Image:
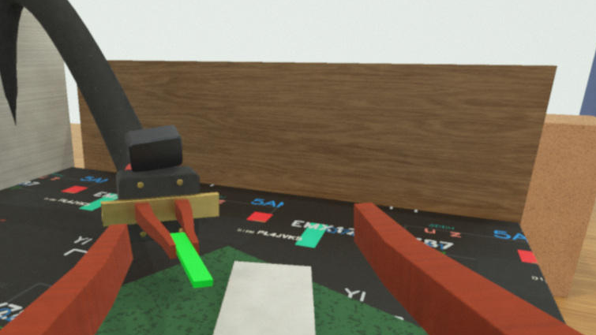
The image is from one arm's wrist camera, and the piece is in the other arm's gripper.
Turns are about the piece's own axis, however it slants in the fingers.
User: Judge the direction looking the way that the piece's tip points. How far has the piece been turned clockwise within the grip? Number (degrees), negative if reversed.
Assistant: -1
